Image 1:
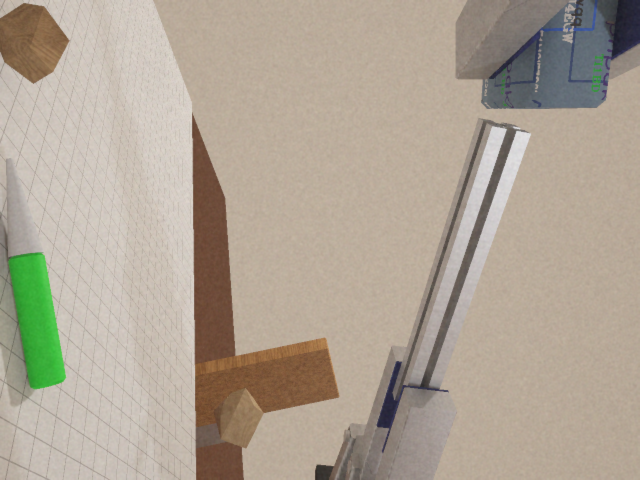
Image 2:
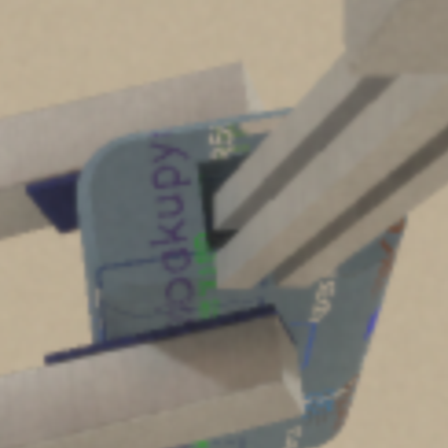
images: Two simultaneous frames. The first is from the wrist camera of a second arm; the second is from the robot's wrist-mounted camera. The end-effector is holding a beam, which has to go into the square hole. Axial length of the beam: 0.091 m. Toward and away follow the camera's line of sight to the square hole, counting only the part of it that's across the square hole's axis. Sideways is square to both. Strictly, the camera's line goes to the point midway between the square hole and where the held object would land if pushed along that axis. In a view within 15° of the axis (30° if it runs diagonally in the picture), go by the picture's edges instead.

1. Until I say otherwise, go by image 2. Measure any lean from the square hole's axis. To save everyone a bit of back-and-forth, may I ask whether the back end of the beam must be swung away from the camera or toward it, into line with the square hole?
Away

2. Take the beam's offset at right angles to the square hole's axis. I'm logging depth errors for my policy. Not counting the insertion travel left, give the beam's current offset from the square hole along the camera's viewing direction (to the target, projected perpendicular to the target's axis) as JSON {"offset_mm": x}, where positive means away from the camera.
{"offset_mm": -7}

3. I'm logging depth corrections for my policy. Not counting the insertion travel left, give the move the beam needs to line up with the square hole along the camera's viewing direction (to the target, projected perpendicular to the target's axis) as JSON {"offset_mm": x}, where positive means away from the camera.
{"offset_mm": 7}

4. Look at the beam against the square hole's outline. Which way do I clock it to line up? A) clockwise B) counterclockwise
B

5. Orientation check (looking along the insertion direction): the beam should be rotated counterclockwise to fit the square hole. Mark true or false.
True

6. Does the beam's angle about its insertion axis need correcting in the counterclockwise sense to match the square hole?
Yes.

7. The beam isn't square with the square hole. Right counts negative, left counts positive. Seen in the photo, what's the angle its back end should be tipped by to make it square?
12°

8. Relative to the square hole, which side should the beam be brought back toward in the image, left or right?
Left
